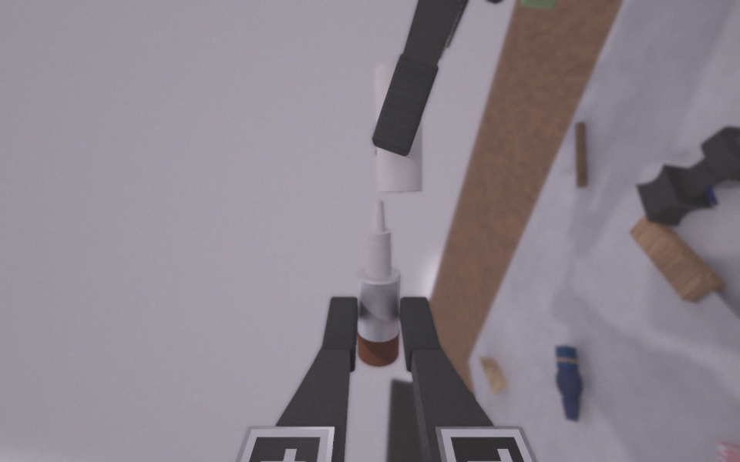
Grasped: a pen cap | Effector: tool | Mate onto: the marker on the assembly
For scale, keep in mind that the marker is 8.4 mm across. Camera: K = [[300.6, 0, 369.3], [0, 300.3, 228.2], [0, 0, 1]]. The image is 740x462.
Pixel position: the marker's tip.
(379, 200)
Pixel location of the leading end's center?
(399, 192)
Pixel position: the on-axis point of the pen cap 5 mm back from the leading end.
(399, 174)
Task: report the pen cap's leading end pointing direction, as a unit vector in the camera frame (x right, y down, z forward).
[0.02, 0.99, 0.11]
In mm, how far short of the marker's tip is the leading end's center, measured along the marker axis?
3 mm
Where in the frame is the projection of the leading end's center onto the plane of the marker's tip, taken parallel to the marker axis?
(399, 201)
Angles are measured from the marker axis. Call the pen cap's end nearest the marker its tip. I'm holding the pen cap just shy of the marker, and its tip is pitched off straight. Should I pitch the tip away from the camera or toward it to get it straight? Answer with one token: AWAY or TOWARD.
AWAY
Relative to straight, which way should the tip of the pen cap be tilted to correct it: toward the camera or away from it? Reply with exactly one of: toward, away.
away
